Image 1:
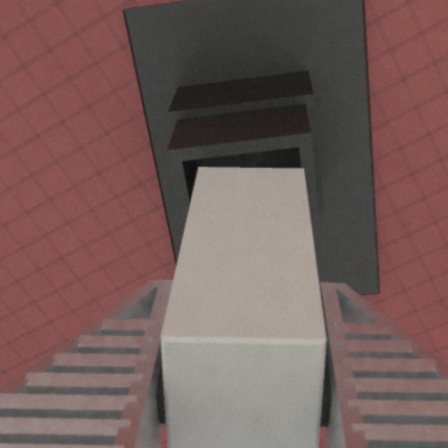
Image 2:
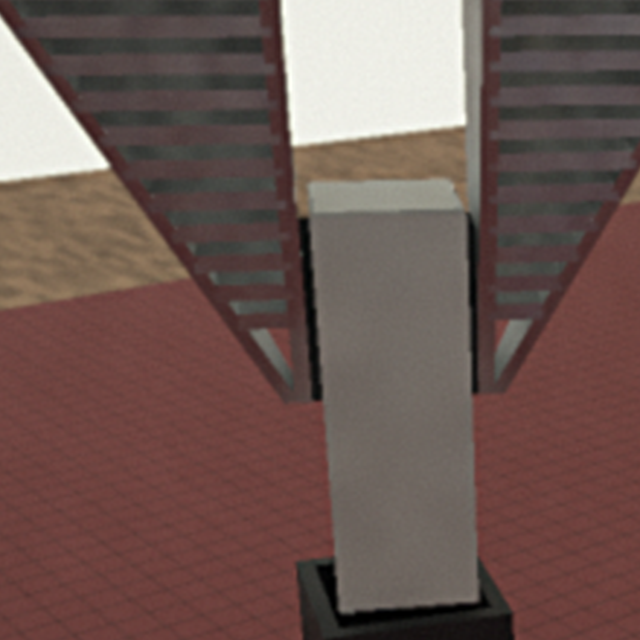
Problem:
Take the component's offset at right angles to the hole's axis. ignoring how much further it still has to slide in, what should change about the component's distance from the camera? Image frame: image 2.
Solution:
make it farther

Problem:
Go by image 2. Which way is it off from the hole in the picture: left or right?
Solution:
Right

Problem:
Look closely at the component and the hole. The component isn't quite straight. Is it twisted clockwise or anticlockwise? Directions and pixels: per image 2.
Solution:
clockwise
